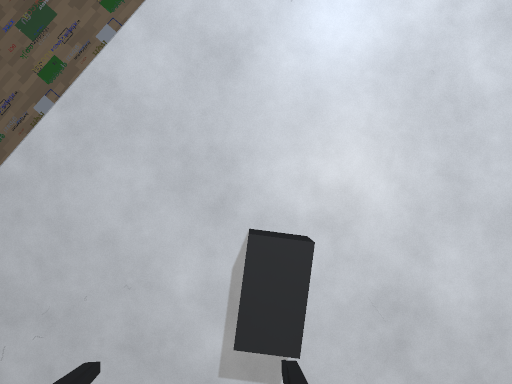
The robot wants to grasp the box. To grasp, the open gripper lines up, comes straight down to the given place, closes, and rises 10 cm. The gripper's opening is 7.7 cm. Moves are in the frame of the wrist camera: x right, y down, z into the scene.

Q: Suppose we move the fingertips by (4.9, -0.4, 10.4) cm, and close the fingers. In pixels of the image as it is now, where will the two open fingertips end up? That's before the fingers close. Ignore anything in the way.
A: (232, 289) and (339, 288)

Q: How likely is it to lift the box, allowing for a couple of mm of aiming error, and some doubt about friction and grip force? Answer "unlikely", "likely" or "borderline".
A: likely
